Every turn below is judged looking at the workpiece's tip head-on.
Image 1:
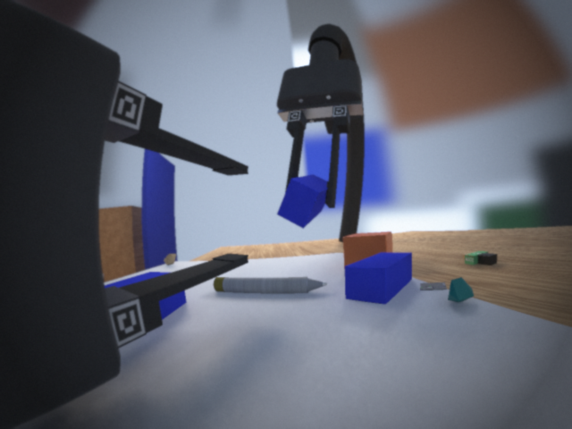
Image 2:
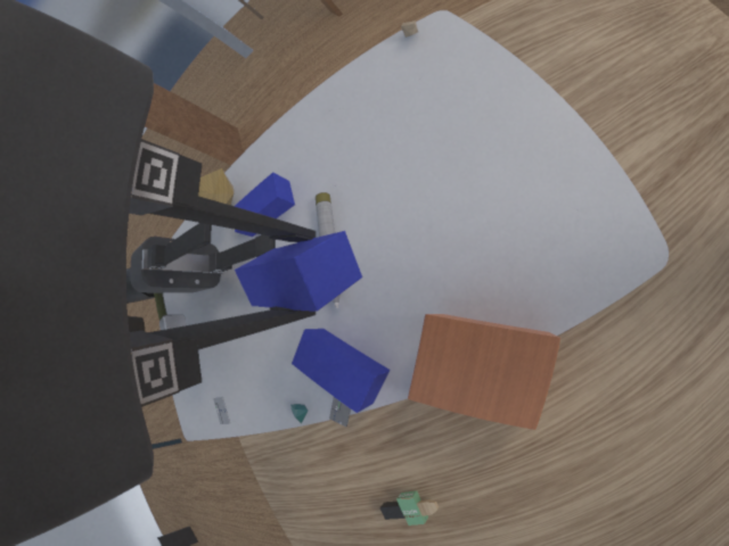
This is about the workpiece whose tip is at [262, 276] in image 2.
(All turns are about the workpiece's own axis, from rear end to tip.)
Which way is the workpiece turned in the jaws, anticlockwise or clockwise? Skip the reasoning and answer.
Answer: Clockwise
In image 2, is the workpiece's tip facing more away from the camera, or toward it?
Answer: Away
